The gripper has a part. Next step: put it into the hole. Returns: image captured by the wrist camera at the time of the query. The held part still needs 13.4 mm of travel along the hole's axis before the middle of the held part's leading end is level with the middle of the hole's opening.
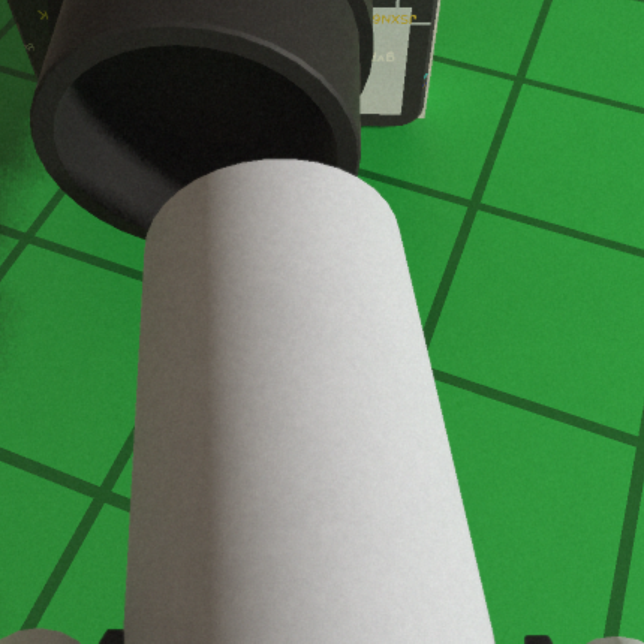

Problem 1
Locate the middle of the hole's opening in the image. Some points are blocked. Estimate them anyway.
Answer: (198, 157)

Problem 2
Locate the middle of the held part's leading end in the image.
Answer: (274, 256)

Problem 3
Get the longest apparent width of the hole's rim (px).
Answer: 287

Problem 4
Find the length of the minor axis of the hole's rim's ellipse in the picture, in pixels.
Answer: 191

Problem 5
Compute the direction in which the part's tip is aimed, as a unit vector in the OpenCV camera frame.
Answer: [-0.11, -0.74, 0.66]

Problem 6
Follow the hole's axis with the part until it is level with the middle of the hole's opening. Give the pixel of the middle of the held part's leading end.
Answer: (279, 172)

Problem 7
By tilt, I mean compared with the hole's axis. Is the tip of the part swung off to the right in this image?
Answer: No.

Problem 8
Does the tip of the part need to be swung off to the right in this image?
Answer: Yes.

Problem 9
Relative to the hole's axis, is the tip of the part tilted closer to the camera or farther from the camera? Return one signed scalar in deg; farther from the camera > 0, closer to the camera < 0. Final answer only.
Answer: 7

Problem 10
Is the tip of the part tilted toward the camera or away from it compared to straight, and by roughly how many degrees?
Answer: Away from the camera, 7°

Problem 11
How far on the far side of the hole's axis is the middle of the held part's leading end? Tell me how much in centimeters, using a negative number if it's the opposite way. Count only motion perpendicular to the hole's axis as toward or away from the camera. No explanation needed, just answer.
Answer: 0.12

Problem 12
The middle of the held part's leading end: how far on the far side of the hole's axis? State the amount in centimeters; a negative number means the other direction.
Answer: 0.12
